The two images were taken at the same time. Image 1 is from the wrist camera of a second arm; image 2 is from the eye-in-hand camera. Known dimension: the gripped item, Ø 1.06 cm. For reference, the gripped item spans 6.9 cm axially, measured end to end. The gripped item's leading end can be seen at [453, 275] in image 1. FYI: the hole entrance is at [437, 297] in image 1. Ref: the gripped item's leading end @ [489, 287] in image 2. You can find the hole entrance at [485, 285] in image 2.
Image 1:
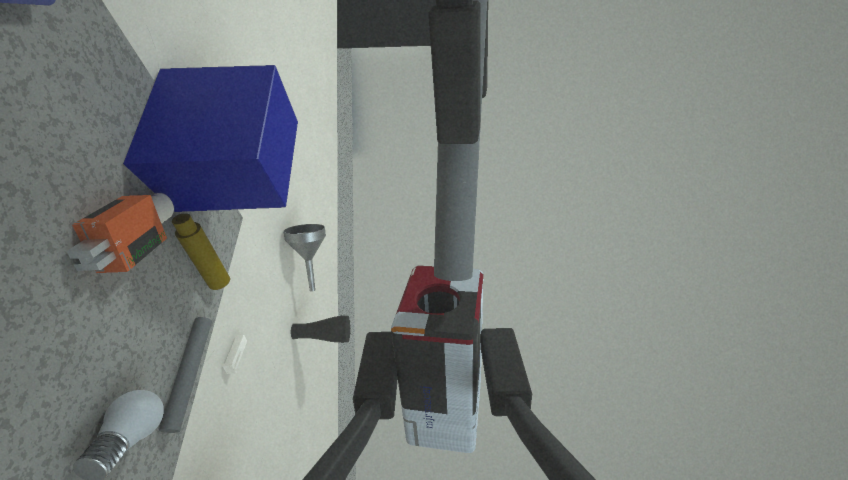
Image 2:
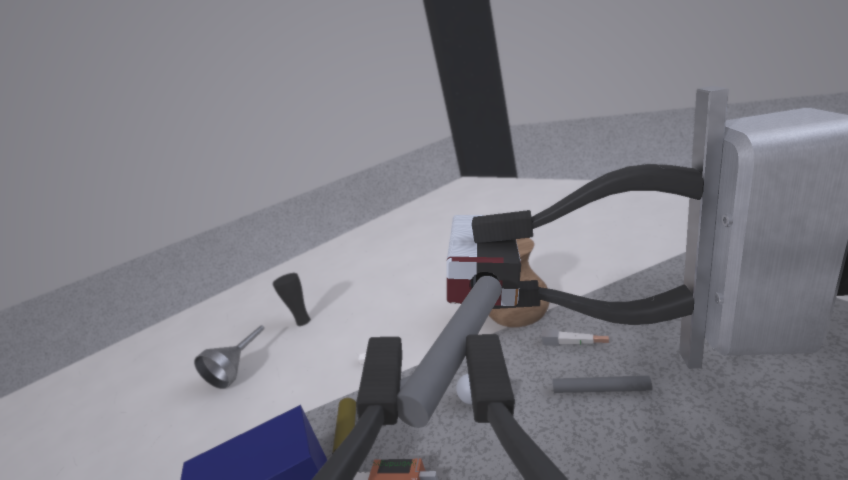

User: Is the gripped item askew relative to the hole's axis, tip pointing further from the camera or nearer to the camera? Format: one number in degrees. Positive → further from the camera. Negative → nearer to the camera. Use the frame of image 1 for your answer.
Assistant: -18.6

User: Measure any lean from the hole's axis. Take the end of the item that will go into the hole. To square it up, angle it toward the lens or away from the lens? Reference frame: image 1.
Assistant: Away from the lens

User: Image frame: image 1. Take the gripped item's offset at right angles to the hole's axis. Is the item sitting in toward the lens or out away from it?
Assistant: in

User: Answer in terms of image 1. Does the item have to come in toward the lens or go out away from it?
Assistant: out

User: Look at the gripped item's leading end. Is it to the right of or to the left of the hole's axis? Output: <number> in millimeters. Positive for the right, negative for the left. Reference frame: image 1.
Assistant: +4.5

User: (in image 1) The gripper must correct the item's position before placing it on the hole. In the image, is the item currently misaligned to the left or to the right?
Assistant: To the right
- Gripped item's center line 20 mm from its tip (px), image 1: [456, 201]
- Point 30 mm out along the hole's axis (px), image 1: [433, 204]
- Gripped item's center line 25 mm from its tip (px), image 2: [467, 321]
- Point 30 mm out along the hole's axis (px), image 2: [486, 328]
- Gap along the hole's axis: 9.3 mm
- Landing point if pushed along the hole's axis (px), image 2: [488, 275]
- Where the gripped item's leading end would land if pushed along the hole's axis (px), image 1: [453, 301]

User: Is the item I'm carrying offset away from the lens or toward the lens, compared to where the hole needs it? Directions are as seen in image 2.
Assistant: It's offset toward the lens.

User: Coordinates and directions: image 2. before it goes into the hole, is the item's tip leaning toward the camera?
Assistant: no

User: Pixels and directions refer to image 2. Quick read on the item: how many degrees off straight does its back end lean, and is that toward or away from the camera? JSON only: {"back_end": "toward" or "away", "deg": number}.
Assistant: {"back_end": "toward", "deg": 2.7}

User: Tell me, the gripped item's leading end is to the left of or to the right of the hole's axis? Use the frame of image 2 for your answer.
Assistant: Right
